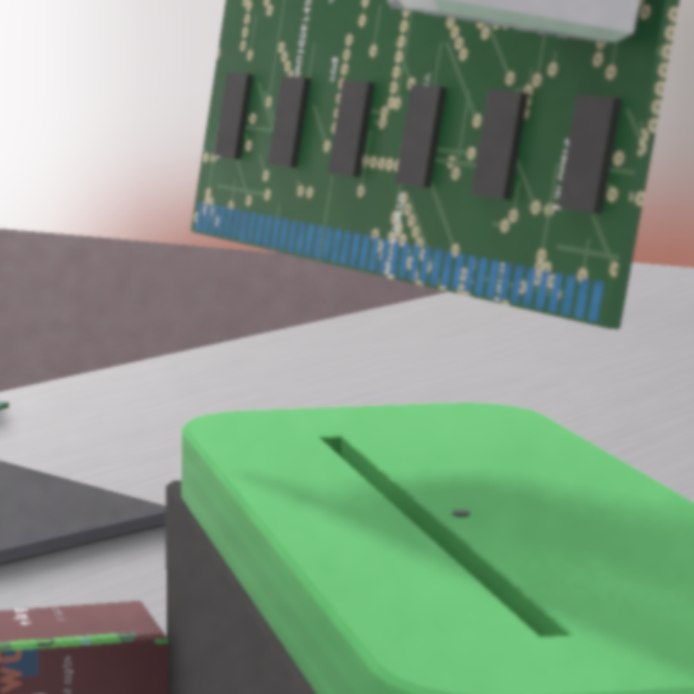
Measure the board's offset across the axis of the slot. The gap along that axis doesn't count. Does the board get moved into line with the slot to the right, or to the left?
right
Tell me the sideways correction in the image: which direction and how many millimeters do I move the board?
Right, 6 mm
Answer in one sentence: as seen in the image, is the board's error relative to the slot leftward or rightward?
Its error is leftward.
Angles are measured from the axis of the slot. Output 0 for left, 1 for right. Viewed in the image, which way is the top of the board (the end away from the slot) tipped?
1
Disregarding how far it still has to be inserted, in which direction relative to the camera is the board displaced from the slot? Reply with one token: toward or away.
toward
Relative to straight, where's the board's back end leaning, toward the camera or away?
It's leaning away from the camera.
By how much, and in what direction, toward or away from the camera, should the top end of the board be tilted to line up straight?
5° toward the camera
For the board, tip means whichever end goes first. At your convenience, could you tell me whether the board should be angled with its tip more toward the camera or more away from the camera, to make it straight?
Away
